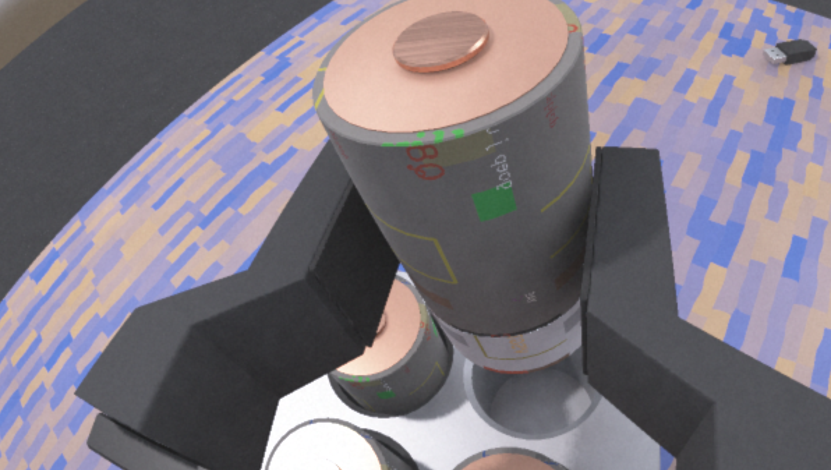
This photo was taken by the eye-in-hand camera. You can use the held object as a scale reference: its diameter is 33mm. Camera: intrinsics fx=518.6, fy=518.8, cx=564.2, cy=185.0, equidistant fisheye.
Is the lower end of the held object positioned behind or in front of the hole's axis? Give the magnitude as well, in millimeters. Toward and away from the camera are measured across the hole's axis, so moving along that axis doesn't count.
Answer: in front, 1 mm

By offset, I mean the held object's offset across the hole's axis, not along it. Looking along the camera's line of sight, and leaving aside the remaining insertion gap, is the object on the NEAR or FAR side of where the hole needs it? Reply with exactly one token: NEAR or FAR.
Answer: NEAR

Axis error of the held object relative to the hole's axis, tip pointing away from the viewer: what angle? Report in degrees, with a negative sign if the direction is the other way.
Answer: 1
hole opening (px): [534, 371]
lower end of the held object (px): [519, 299]
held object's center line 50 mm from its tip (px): [461, 114]
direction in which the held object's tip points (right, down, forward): [0.08, 0.65, 0.75]
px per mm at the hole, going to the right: 3.6
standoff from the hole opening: 43 mm
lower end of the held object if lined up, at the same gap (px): [522, 294]
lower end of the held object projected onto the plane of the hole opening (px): [531, 374]
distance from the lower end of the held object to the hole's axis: 1 mm
